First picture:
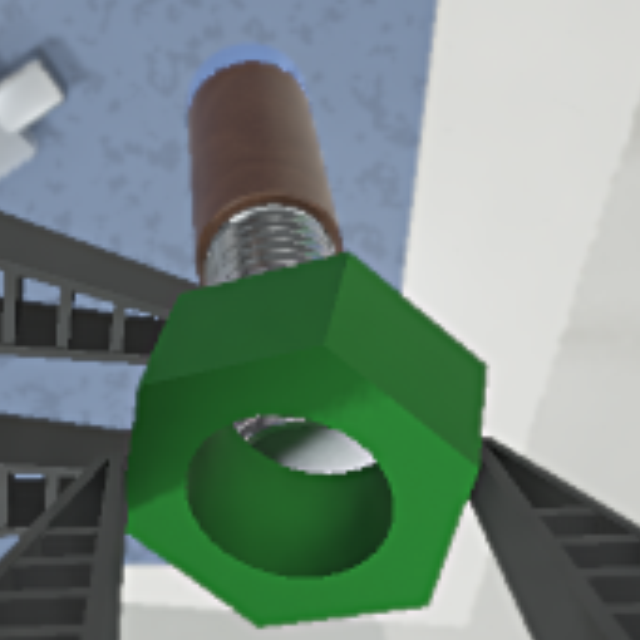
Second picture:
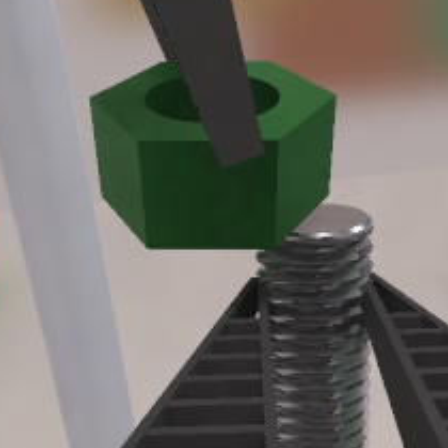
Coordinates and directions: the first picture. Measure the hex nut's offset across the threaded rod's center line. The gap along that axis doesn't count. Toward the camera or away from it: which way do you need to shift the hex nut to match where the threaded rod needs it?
Away
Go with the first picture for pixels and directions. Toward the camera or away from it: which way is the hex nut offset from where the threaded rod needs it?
Toward
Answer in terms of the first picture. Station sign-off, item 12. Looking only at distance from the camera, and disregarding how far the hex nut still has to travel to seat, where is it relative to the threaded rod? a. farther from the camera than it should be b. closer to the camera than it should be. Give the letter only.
b
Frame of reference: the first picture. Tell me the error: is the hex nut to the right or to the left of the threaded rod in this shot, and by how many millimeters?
To the right, 3.5 millimeters
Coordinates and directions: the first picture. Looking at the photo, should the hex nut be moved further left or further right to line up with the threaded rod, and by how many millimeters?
Further left, 3.5 mm
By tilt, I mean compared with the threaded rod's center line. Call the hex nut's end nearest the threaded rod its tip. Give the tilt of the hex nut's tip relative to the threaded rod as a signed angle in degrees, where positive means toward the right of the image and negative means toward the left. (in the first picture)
+14°
